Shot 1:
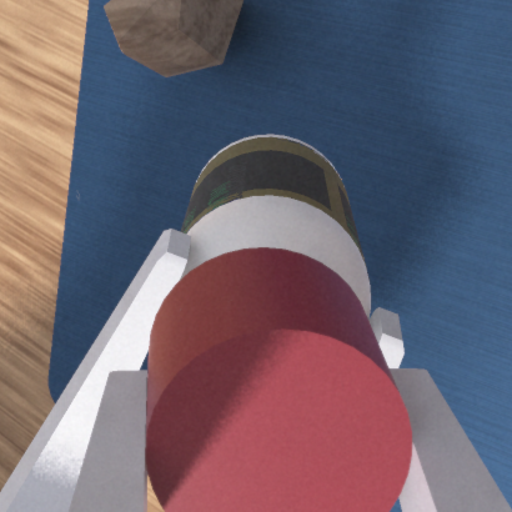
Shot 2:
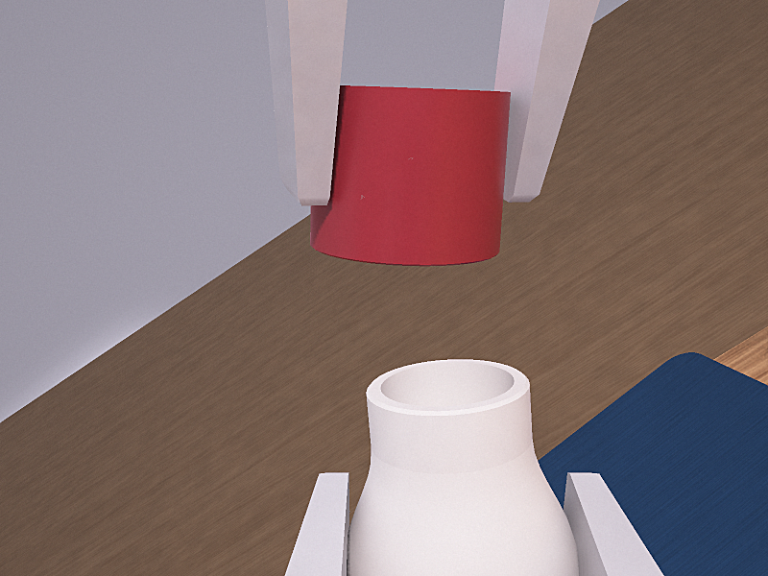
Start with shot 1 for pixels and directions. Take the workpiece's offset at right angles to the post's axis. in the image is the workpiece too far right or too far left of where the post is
too far left
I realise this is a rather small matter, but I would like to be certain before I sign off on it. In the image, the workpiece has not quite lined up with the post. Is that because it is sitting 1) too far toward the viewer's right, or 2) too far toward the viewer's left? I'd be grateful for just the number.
2
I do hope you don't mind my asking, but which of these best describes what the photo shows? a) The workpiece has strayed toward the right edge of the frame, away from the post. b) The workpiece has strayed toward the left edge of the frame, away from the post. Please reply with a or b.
b
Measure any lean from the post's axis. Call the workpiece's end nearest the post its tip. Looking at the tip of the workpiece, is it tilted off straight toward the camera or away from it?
Toward
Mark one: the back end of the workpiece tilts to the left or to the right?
right
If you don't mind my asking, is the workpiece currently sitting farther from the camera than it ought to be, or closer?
closer
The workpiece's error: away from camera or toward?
Toward the camera.
